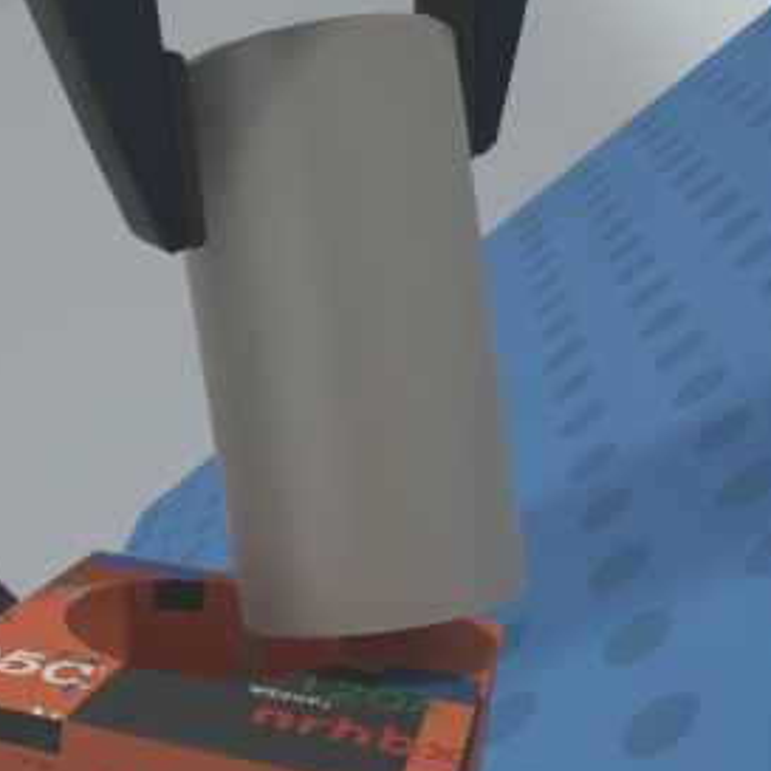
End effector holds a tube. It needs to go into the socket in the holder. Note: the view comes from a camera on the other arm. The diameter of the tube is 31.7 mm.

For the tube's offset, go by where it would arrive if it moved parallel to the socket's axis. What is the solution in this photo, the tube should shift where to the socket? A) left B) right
A
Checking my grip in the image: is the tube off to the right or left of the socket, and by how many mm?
Right, 20 mm
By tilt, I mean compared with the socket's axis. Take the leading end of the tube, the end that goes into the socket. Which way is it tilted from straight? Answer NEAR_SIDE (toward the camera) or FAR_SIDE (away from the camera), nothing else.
NEAR_SIDE
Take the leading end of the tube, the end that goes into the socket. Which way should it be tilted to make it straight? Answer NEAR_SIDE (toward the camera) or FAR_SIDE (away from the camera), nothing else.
FAR_SIDE
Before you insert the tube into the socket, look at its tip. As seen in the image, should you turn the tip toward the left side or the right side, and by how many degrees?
The left side, 15 degrees
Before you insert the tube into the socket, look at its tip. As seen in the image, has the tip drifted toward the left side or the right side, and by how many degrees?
The right side, 15 degrees
